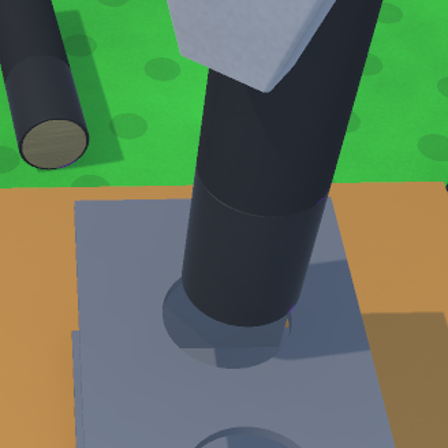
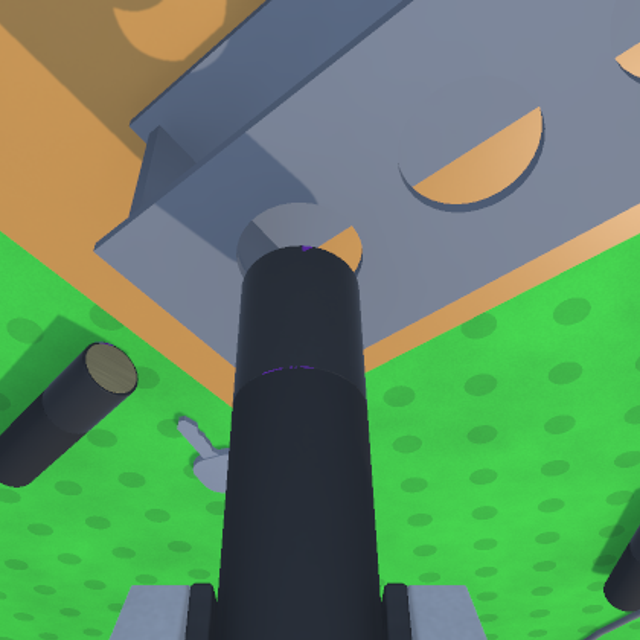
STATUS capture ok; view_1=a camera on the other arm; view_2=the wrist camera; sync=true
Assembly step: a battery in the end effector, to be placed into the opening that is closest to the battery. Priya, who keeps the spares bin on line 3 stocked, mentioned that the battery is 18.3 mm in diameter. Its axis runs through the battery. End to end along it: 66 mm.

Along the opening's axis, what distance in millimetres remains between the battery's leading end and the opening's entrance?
9.9 mm
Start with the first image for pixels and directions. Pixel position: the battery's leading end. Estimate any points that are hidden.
x=240, y=280
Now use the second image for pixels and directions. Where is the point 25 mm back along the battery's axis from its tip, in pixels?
x=299, y=416
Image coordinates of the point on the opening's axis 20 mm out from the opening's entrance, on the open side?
x=299, y=343
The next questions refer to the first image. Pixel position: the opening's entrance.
x=226, y=315
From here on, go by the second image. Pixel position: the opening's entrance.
x=299, y=258
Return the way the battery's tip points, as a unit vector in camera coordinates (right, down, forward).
[0.00, -0.80, 0.60]
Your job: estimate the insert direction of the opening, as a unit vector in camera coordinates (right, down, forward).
[0.00, -0.80, 0.60]
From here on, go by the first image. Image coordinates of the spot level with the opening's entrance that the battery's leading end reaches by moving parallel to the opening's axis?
x=232, y=319
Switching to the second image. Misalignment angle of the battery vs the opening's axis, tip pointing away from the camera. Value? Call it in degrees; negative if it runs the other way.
-1
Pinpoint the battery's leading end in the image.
x=300, y=292
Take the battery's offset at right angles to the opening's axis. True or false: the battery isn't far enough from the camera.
True
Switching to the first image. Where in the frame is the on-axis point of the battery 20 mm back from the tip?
x=259, y=190
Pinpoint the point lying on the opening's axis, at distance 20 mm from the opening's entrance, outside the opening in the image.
x=243, y=233
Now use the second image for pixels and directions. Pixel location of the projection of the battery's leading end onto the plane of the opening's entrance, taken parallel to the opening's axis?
x=300, y=252
